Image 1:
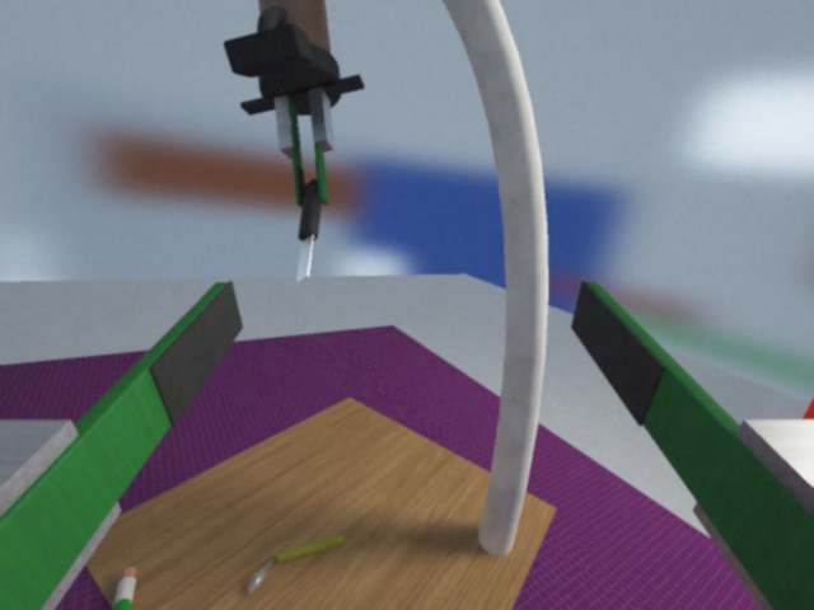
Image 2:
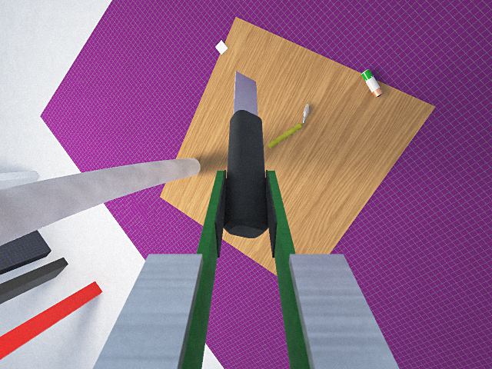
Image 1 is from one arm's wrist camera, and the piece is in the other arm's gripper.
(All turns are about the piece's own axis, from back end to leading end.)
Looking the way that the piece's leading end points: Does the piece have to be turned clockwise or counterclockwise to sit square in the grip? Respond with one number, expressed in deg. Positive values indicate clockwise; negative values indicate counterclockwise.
-30

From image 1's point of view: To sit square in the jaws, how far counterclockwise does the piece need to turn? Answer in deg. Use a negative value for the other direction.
-30

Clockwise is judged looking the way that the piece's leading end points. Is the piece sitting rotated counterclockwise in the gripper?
No

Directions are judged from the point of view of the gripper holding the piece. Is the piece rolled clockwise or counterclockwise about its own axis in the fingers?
Clockwise
